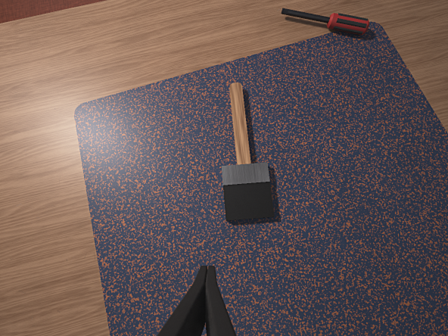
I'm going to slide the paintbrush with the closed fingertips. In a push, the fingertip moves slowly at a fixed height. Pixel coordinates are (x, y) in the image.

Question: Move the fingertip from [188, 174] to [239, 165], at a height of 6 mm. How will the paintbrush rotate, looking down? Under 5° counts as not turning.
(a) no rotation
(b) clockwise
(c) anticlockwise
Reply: a
